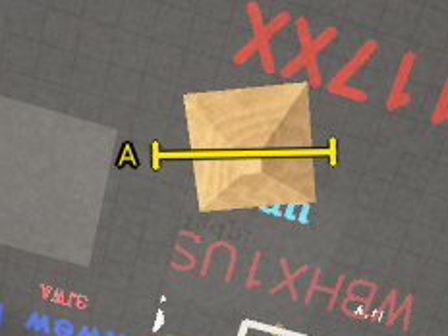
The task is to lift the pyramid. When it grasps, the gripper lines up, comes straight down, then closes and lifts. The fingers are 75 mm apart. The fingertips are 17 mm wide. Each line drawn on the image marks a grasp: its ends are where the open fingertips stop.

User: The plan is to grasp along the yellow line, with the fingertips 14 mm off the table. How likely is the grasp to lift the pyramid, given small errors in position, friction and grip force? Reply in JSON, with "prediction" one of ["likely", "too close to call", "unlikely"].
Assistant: {"prediction": "unlikely"}
